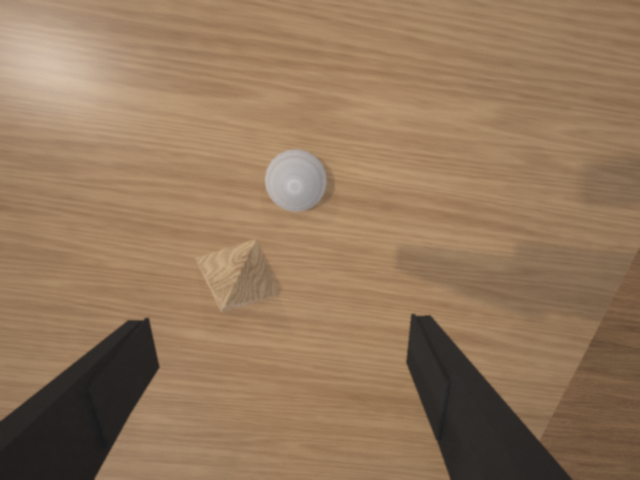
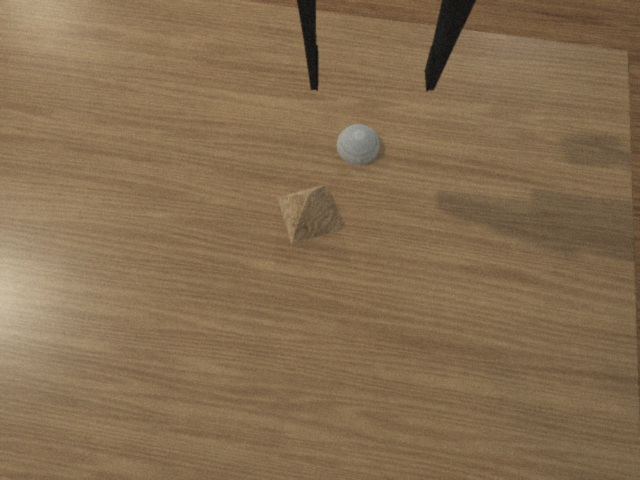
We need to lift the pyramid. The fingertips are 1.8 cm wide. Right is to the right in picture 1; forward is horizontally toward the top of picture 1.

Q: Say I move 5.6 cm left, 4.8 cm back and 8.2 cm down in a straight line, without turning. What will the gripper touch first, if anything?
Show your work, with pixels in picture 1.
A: Path of the gripper's tip: [282, 340] to [201, 320]
Height above the table: 13.2 cm to 5.0 cm
Nothing is in the way.
Answer: Nothing
